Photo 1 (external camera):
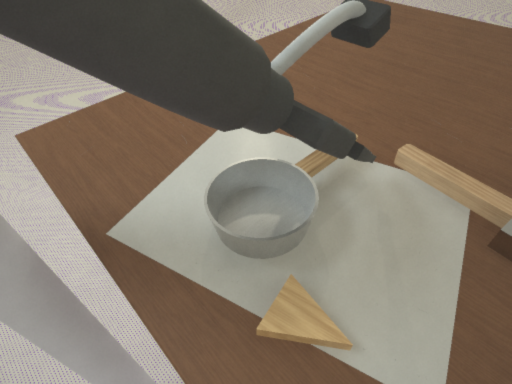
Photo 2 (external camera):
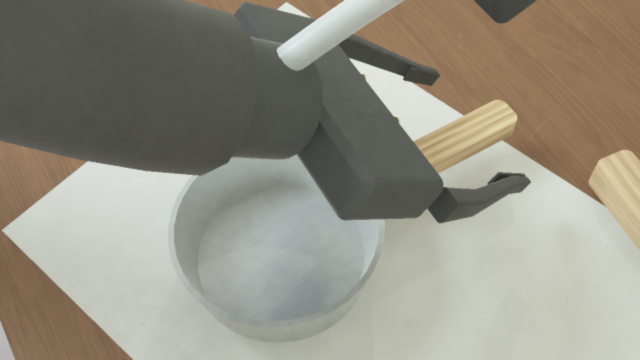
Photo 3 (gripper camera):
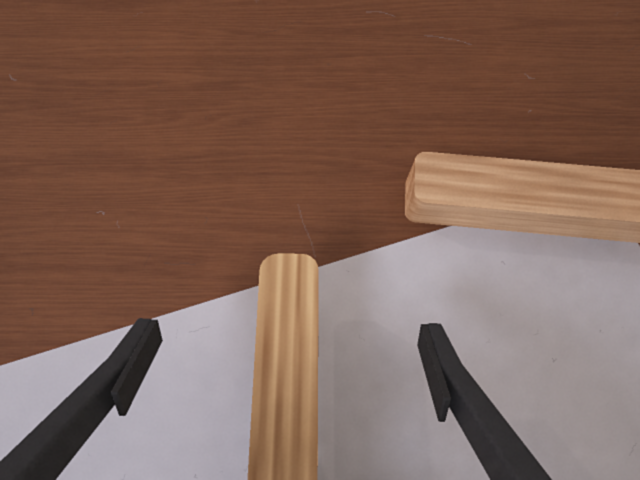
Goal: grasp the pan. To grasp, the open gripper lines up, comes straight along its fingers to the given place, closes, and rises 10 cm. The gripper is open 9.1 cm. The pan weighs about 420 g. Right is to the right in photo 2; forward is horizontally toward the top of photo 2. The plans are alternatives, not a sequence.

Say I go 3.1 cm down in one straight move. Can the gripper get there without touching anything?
Yes

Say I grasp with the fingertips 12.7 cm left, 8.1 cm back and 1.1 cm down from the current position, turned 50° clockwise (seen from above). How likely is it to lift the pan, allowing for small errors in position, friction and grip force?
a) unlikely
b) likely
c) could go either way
a
